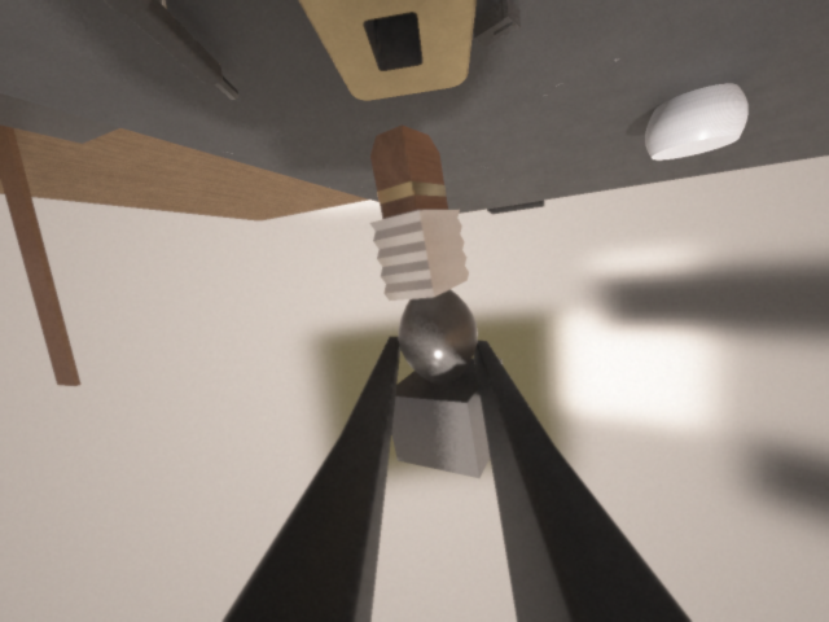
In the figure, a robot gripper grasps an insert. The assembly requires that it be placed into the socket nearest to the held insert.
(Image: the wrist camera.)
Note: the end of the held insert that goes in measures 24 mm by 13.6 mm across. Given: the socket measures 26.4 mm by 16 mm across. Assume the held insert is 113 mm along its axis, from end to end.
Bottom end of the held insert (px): (403,135)
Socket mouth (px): (395,45)
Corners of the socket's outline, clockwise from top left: (361,20), (417,10), (423,64), (379,72)
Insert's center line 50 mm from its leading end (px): (429,283)
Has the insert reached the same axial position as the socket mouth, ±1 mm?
No
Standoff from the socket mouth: 27.1 mm
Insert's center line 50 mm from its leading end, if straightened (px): (418,286)
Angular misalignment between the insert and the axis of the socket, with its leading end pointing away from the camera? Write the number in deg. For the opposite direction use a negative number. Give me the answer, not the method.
-3
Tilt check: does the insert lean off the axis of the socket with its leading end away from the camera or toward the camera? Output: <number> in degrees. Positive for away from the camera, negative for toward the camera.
-3
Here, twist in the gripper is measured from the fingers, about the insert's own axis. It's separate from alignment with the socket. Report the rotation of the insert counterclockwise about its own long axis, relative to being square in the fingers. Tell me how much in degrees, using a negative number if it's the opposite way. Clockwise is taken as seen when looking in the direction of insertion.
+29
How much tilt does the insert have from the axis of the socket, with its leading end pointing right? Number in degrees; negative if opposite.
-5
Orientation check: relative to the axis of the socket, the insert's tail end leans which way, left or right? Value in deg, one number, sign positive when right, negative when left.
+5
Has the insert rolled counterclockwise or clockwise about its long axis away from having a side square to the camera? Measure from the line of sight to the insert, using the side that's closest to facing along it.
Counterclockwise
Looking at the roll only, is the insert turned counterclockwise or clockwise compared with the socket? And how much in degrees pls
Counterclockwise, 26 degrees
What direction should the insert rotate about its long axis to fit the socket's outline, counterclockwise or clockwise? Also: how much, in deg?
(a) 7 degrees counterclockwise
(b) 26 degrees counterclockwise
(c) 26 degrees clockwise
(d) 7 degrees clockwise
c
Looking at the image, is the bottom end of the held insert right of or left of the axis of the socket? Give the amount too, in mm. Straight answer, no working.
Left, 0.5 mm
